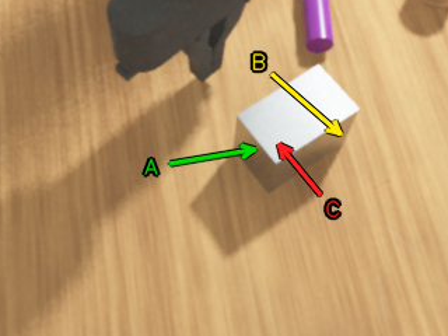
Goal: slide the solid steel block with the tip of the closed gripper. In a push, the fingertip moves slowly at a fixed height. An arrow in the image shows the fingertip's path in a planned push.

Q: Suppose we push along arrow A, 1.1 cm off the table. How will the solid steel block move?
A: It slides along with almost no turn.
